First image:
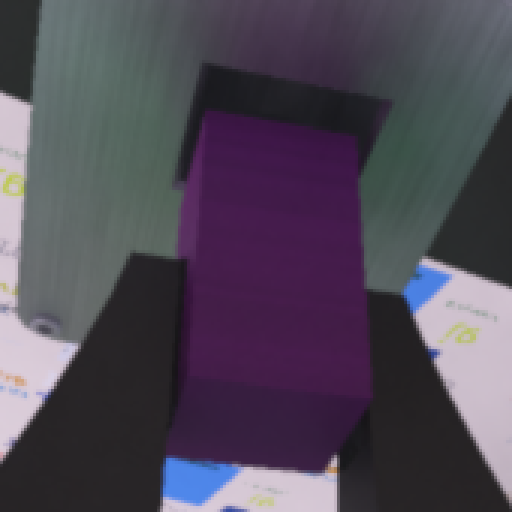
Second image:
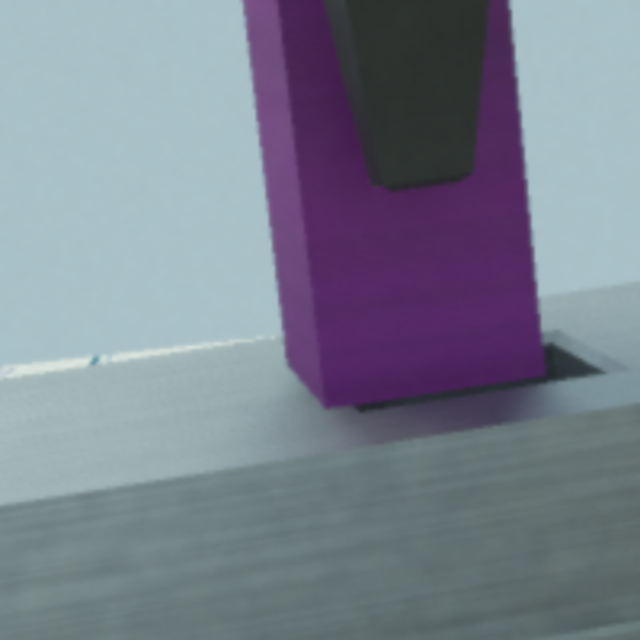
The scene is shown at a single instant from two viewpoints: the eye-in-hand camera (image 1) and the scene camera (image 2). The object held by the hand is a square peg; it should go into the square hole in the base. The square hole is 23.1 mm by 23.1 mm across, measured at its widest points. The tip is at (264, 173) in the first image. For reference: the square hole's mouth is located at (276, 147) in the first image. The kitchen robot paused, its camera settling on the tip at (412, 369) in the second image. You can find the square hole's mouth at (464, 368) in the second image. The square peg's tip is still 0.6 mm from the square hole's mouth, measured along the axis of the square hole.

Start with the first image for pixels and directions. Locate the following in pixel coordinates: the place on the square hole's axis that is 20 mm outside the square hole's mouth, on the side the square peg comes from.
(269, 266)
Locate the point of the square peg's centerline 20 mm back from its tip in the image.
(262, 292)
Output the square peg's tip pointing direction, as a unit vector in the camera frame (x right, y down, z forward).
[-0.02, -0.66, 0.75]
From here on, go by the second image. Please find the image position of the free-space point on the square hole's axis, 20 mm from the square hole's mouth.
(440, 154)
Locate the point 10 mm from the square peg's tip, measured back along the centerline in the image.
(400, 263)
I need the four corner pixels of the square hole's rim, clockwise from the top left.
(320, 368), (551, 332), (619, 369), (368, 409)
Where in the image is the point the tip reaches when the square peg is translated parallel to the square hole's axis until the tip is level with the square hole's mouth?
(412, 375)
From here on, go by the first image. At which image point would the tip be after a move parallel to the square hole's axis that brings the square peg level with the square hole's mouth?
(265, 170)
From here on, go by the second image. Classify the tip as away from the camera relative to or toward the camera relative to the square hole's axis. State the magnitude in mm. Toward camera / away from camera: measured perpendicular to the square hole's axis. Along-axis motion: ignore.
0.5 mm toward
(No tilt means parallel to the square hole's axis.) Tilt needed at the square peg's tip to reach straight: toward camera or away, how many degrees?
Toward, 2°
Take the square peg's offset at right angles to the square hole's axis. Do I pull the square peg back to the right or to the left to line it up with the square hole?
right
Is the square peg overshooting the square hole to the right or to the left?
left
